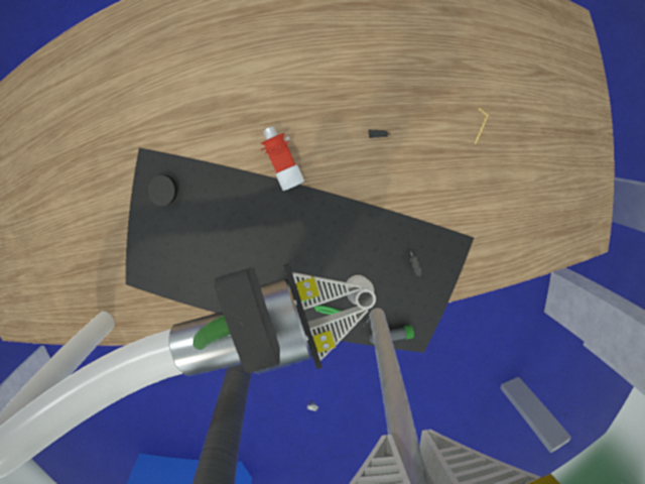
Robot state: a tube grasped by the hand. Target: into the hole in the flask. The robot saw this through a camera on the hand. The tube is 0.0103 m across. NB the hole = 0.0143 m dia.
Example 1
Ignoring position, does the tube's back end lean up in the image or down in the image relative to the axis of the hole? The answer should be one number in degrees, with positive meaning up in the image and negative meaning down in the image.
-12
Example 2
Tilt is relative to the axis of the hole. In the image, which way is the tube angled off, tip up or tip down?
Tip up
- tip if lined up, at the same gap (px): [378, 318]
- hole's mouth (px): [365, 299]
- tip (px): [376, 315]
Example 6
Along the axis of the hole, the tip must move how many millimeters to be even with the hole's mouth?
Hard to tell when looking along the axis: about 53 to 80 mm. A look from the side would settle it.
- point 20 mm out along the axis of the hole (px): [368, 304]
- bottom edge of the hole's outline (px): [365, 307]
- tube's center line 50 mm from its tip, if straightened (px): [393, 338]
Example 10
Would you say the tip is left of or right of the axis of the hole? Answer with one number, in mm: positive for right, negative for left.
-1.1
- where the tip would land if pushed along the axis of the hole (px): [364, 297]
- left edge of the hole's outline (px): [357, 299]
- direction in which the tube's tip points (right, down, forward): [0.07, -0.20, 0.98]
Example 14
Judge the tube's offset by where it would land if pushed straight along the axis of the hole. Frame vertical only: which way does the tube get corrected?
Toward the bottom
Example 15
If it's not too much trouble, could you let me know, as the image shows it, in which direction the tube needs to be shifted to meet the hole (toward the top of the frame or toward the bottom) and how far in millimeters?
Toward the bottom of the frame, 2.2 mm
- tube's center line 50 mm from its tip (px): [386, 355]
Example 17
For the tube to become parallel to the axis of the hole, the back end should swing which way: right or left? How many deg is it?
right, 3°
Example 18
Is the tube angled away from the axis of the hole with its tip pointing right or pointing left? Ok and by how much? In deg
right, 3°
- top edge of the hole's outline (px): [365, 291]
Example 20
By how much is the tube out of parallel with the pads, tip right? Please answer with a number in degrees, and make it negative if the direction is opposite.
+4
